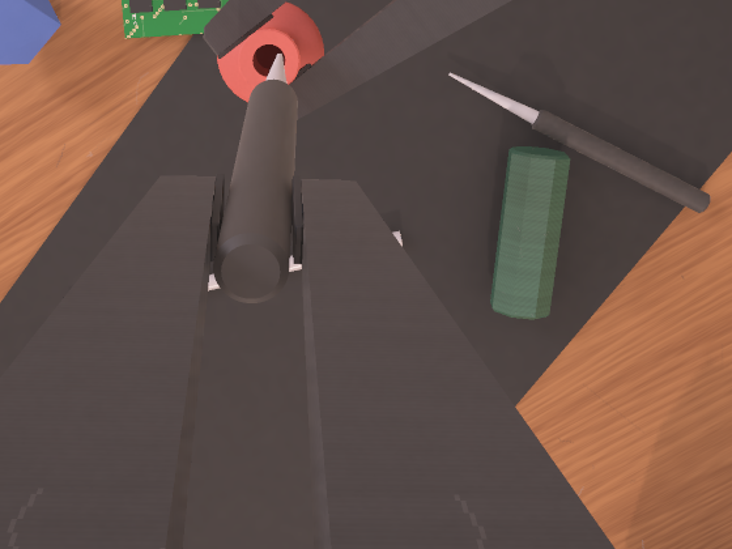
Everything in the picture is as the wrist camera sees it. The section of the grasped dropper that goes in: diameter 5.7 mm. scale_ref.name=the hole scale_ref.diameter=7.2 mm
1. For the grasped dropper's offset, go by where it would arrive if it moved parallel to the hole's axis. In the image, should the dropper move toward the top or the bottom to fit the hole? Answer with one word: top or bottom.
bottom
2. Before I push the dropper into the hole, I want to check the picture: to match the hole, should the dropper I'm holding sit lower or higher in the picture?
lower
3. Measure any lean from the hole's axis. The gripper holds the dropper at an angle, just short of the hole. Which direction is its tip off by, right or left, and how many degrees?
Right, 2 degrees
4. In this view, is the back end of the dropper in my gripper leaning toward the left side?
Yes
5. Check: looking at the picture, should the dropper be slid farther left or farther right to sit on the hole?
Farther left
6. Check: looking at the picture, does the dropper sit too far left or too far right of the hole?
Too far right
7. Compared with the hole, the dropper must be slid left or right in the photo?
Left
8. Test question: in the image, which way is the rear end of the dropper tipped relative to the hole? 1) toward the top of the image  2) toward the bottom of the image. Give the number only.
2
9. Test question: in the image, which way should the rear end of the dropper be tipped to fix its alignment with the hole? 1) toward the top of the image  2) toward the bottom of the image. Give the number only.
1
